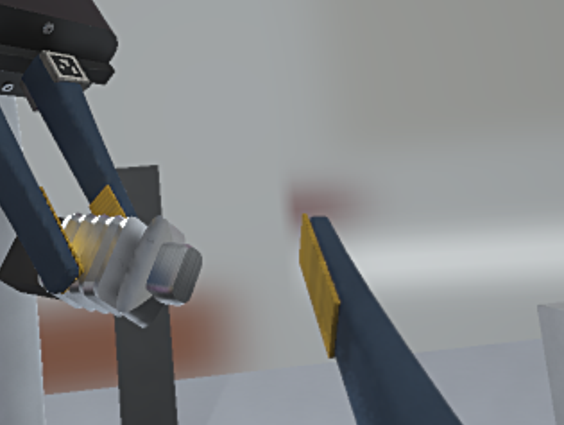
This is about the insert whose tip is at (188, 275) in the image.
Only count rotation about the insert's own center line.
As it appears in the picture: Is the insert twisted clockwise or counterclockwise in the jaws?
clockwise
